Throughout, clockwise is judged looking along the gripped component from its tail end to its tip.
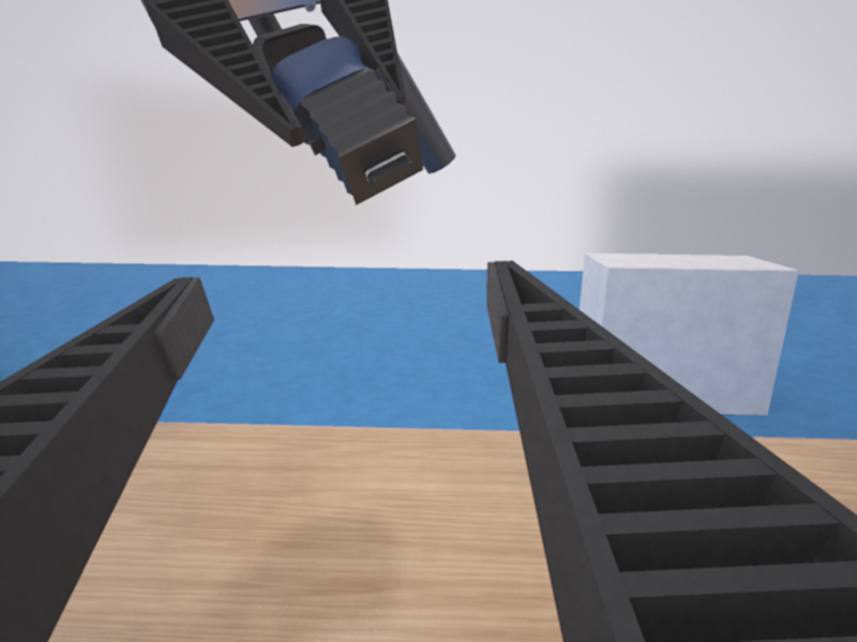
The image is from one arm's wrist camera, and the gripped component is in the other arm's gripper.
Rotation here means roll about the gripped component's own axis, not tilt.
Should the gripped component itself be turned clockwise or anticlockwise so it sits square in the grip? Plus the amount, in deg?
anticlockwise, 11°
